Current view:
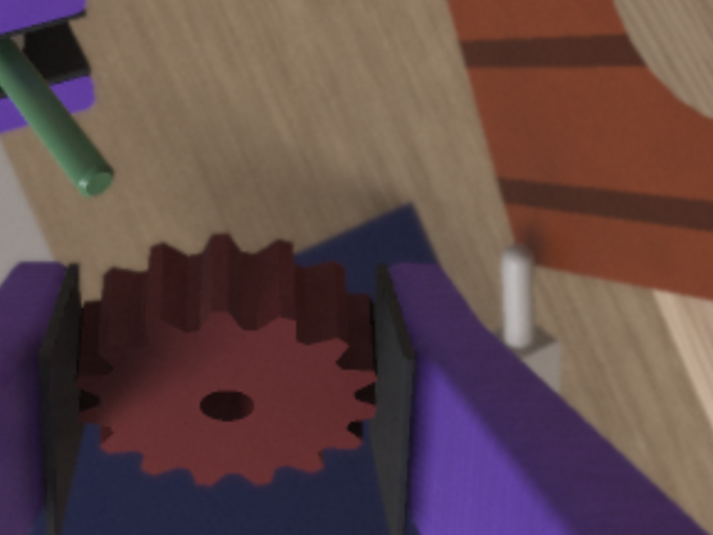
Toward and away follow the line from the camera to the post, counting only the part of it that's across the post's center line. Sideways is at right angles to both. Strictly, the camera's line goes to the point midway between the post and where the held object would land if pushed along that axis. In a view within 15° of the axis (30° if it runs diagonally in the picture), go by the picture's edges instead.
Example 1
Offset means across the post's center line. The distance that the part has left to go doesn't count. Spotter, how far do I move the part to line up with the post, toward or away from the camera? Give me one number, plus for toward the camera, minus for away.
-8.7 mm
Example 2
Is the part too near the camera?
Yes
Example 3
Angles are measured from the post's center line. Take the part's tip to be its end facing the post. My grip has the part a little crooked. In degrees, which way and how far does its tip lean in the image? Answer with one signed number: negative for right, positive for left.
-29°
